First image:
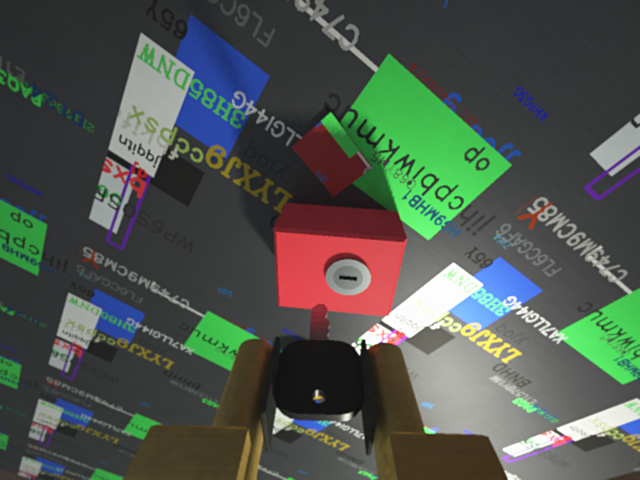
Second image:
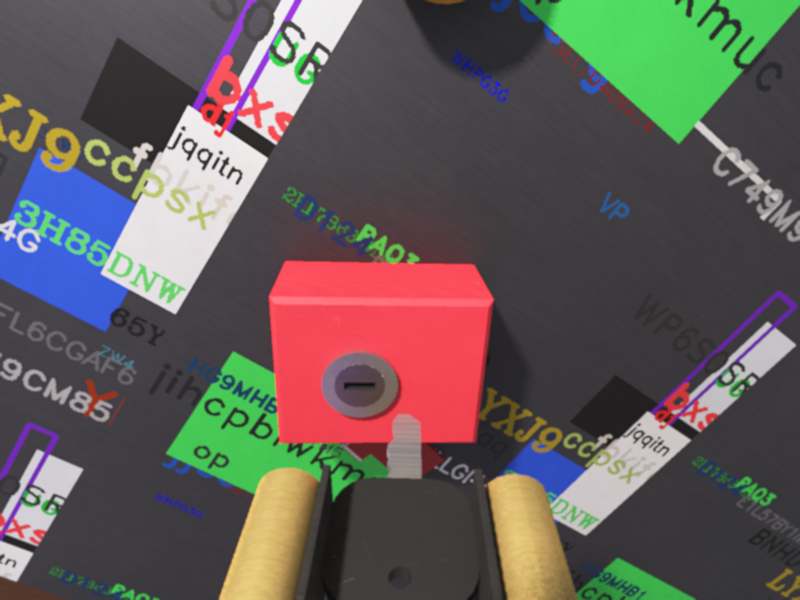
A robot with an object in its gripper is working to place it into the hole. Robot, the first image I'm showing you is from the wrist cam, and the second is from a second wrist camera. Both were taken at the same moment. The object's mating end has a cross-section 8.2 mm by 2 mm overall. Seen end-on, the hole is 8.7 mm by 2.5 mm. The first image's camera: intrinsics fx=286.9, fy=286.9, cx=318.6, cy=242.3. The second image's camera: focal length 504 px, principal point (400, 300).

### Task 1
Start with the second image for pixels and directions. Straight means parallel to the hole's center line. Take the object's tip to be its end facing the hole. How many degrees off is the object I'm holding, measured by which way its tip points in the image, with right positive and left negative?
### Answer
5°

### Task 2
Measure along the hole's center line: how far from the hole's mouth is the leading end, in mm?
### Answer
17.7 mm

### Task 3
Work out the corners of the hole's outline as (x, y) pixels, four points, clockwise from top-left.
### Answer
(344, 382), (375, 382), (375, 389), (344, 389)

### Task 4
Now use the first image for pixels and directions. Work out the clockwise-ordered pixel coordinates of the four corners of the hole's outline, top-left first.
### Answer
(339, 275), (357, 276), (356, 280), (338, 279)

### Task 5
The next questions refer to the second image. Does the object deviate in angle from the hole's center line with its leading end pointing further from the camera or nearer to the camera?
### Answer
nearer

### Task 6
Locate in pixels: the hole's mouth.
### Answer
(359, 386)

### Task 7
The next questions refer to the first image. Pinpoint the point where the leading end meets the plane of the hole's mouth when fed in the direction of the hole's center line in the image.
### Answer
(324, 280)

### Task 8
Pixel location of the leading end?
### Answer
(321, 305)

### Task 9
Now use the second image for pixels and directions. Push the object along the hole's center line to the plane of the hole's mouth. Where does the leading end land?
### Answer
(399, 378)

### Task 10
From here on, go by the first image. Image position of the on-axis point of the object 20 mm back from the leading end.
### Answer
(320, 340)

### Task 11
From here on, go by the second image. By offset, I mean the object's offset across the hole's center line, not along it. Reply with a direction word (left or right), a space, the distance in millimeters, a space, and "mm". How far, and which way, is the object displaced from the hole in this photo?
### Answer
right 11.2 mm

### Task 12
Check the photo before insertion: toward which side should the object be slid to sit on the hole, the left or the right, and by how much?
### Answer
The left, 11.2 mm

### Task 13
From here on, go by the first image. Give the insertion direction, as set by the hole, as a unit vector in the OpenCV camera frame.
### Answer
[0.10, -0.51, 0.85]

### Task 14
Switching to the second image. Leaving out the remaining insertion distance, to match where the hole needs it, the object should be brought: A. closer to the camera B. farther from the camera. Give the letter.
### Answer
B

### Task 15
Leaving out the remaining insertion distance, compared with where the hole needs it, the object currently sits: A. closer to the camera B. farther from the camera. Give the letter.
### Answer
A

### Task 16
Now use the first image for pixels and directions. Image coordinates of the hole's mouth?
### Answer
(348, 278)

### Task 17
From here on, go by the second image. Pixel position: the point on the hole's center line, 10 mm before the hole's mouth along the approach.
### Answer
(359, 407)

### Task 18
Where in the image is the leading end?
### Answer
(403, 417)
